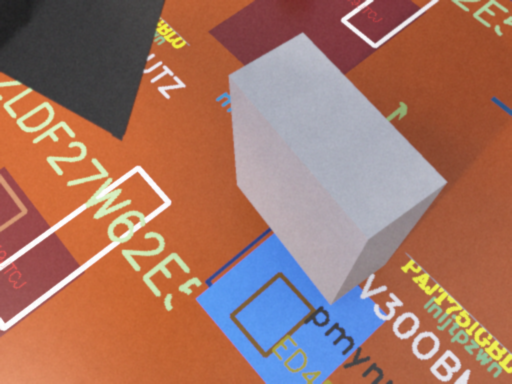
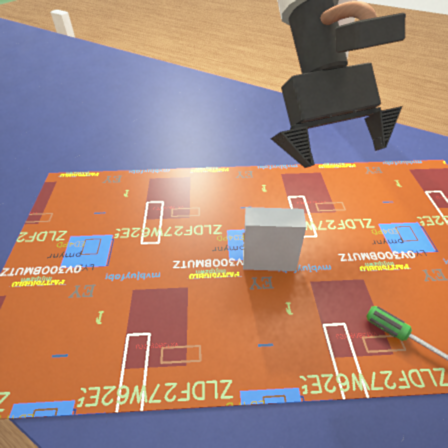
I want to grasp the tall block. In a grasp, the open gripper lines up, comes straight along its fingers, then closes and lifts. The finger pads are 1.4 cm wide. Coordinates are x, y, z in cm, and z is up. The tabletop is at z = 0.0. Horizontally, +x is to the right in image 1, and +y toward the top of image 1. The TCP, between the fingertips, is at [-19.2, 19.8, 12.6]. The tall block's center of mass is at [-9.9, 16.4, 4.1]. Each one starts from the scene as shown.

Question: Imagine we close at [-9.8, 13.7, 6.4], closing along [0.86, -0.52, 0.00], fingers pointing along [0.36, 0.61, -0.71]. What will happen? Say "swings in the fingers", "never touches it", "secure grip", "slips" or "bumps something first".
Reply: slips

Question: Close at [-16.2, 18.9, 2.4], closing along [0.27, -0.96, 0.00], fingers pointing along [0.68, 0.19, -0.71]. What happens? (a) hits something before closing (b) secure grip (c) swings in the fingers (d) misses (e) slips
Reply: d
